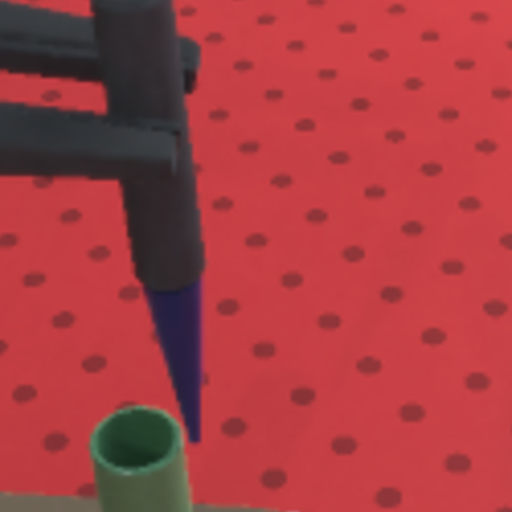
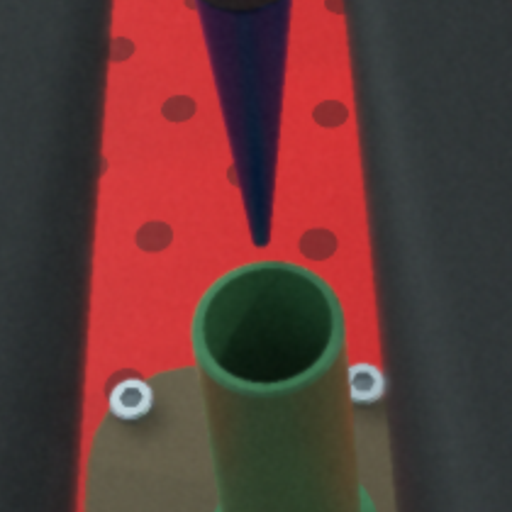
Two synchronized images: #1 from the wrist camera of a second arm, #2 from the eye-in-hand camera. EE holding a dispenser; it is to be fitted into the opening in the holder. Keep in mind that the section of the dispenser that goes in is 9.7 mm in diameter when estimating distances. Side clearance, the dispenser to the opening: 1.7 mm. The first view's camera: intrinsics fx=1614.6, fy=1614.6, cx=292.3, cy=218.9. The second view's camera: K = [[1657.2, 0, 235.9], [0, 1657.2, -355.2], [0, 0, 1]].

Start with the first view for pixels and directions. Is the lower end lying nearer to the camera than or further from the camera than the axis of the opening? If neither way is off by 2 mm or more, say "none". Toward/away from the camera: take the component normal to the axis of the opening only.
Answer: Nearer

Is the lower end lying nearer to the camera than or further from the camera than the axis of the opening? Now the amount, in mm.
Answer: Nearer, 2.4 mm

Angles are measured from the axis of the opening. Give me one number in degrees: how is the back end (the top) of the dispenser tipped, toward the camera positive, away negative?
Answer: +2°

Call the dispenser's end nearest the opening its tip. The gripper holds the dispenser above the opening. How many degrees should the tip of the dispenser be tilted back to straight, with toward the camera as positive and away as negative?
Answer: +2°

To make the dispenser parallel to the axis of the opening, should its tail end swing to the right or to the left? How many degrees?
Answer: Right, 1 degree

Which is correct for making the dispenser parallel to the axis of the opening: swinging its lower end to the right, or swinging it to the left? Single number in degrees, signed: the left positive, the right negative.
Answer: +1
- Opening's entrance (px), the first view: [135, 438]
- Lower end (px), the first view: [194, 439]
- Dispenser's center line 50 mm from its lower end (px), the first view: [161, 210]
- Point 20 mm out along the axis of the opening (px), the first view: [121, 351]
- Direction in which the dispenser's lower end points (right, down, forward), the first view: [0.05, 0.75, 0.66]
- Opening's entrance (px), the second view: [267, 323]
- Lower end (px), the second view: [261, 240]
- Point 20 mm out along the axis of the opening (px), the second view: [250, 192]
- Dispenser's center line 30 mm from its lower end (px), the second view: [246, 37]
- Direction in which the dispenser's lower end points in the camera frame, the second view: [0.05, 0.84, 0.54]
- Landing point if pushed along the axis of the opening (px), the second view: [261, 241]
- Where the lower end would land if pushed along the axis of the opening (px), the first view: [195, 440]

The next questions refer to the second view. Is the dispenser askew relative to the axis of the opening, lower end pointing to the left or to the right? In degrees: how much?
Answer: Left, 2 degrees

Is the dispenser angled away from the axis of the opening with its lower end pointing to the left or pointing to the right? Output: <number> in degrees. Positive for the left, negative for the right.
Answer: +2
